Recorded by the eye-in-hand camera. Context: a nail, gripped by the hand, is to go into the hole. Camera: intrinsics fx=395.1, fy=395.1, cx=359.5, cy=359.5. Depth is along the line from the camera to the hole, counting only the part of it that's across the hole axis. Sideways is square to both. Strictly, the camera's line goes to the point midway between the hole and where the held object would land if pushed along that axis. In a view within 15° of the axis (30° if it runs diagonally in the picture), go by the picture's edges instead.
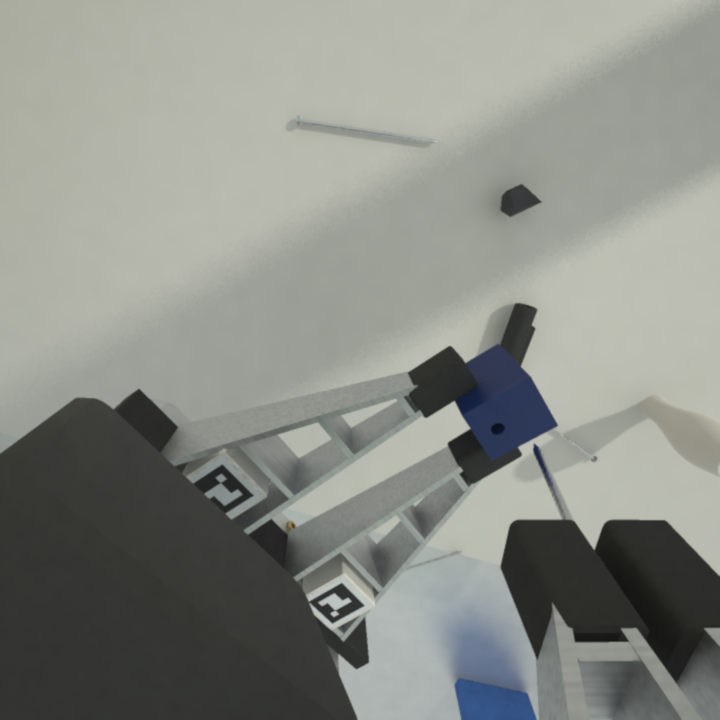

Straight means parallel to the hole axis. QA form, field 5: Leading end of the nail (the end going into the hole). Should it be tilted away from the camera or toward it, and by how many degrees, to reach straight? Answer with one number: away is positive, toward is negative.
-6°

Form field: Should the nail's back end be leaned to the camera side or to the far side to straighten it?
The back end should be leaned 6° to the far side.

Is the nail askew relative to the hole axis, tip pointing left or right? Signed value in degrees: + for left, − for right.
-8

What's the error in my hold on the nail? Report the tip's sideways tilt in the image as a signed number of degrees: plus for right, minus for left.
8°

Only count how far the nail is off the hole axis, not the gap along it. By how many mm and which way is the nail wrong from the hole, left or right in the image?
5.1 mm right

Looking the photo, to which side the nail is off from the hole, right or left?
Right
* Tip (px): x=534, y=443
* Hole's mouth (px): x=497, y=428
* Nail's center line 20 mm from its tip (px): x=561, y=505
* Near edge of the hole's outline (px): x=494, y=424
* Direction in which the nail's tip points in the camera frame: [0.15, -0.37, 0.92]
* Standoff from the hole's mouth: 7.2 mm
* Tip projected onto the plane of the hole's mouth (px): x=521, y=427
